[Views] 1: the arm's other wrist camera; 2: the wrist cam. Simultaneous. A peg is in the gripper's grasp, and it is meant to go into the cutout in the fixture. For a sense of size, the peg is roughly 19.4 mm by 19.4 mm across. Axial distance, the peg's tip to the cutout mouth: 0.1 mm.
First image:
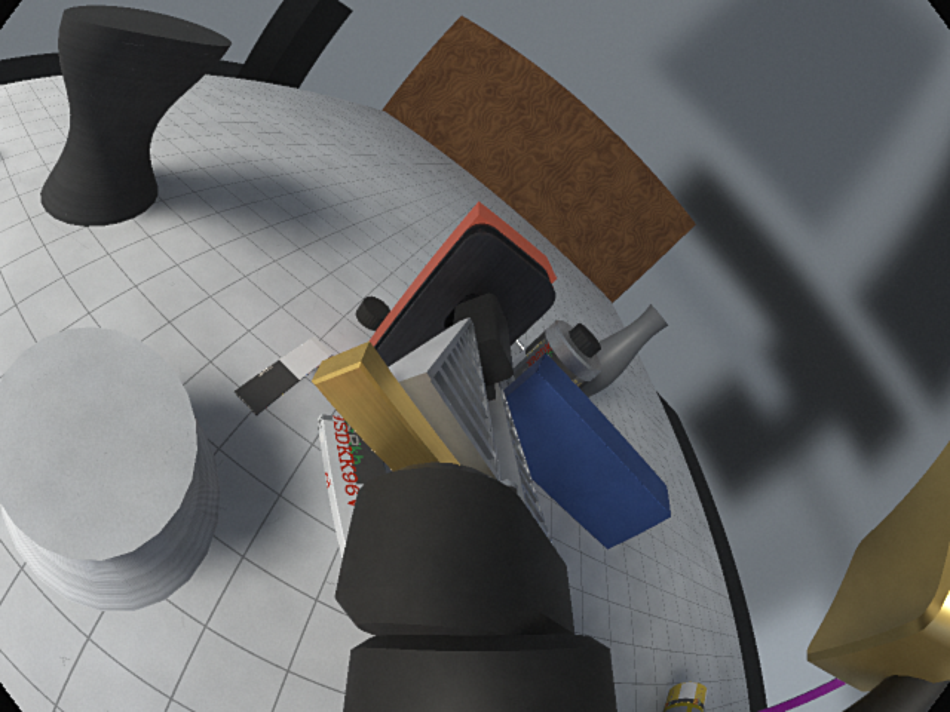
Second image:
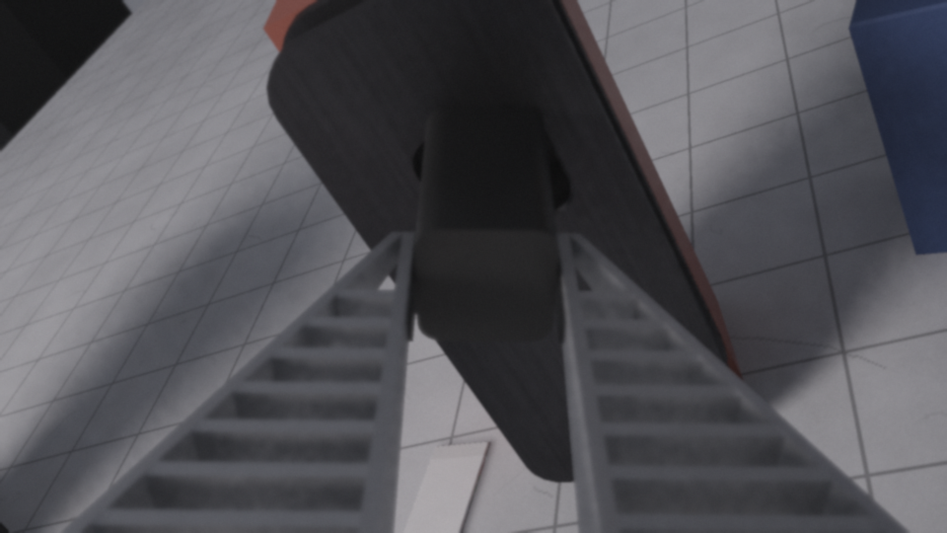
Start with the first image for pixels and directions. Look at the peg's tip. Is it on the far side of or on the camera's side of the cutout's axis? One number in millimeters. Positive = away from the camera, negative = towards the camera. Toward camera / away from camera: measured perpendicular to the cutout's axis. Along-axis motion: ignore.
-2.9

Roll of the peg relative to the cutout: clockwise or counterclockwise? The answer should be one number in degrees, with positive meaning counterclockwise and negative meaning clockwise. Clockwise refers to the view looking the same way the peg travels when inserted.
-27.8

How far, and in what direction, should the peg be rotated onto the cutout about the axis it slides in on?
27.8 degrees counterclockwise

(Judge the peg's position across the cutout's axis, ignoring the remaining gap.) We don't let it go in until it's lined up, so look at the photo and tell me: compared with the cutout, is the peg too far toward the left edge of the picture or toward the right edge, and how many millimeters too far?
Toward the right edge, 2.8 mm

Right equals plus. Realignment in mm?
-2.8 mm

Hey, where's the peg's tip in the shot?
(481, 316)

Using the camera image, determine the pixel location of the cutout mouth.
(475, 322)

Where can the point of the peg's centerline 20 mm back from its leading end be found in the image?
(481, 341)

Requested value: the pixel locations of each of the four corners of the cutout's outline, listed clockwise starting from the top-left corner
(471, 291), (509, 319), (478, 350), (440, 325)

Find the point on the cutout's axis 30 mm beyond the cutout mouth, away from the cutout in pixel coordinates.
(474, 362)

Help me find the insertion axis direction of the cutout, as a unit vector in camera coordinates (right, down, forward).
[0.01, -0.59, 0.80]

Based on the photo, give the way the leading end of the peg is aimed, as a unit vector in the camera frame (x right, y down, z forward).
[0.01, -0.59, 0.80]

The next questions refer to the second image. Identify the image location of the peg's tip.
(485, 159)

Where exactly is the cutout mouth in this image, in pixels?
(494, 178)

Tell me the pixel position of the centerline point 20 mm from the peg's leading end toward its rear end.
(485, 225)

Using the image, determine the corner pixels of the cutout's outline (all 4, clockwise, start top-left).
(405, 153), (524, 98), (579, 201), (467, 249)

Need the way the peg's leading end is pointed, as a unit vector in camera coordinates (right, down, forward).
[0.01, -0.59, 0.80]

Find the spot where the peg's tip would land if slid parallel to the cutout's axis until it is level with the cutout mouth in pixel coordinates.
(485, 158)

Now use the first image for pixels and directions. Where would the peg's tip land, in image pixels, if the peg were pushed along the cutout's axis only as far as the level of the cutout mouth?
(481, 316)
